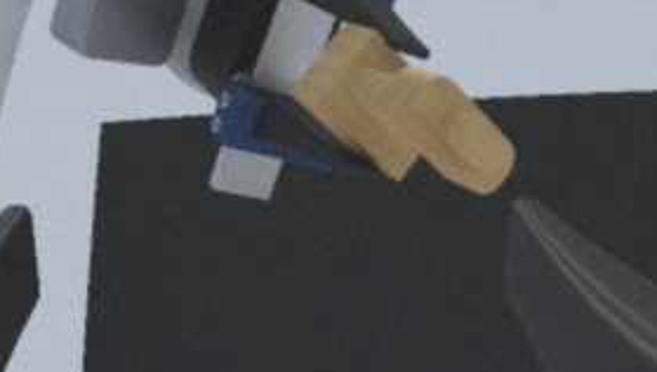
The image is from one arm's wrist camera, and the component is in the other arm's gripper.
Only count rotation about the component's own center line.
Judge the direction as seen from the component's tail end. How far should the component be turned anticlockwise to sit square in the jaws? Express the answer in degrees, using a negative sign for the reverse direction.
-25.0
